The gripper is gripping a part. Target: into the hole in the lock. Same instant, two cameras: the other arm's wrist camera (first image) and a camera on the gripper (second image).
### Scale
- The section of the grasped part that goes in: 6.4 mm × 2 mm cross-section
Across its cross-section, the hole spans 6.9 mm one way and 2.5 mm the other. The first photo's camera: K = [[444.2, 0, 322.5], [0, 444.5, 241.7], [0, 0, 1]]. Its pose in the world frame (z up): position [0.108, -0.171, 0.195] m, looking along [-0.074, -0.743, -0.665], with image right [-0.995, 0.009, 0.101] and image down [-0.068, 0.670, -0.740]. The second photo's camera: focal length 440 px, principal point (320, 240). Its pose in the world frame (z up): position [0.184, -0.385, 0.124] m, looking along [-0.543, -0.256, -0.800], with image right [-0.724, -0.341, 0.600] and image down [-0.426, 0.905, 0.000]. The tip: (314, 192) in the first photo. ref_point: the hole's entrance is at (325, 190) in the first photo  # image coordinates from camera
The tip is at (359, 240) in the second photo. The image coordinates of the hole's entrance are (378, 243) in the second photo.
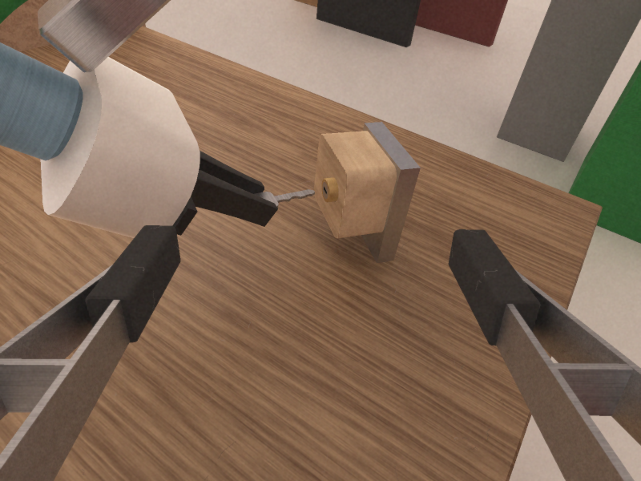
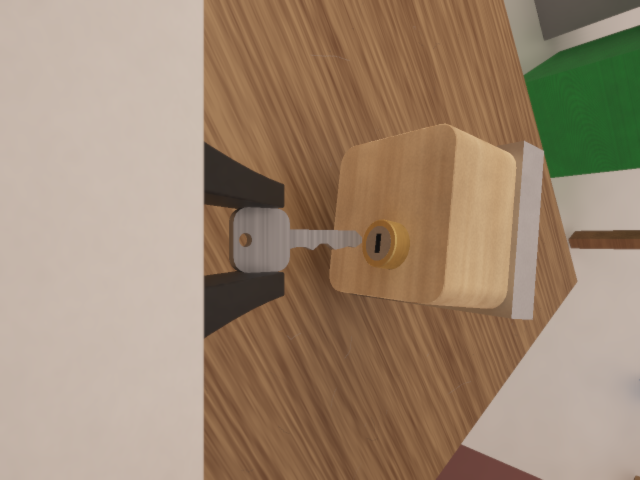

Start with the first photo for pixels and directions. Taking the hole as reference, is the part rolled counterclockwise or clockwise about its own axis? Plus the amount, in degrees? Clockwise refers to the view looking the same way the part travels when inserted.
0°
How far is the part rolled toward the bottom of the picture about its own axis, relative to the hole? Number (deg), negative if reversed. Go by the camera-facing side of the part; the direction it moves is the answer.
0
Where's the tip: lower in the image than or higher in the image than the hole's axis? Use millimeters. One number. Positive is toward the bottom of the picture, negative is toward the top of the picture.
0.5
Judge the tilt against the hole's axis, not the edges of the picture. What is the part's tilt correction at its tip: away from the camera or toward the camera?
The tip needs 6° toward the camera.
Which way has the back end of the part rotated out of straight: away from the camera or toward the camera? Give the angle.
Toward the camera, 6°
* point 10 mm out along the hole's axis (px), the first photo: (311, 191)
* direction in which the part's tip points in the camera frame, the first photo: [0.90, -0.22, 0.38]
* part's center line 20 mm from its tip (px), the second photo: (312, 240)
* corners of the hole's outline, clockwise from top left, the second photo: (376, 233), (381, 233), (379, 252), (374, 252)
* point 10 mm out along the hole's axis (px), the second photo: (356, 239)
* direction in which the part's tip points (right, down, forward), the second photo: [0.80, 0.00, 0.60]
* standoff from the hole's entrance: 8.1 mm
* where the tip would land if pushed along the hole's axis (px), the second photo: (376, 243)
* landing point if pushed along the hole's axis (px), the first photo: (325, 191)
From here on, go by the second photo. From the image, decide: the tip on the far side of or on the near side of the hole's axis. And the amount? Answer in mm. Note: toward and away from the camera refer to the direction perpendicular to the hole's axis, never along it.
0.6 mm to the far side
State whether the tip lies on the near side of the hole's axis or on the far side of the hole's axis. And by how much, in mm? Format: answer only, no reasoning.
0.6 mm to the far side
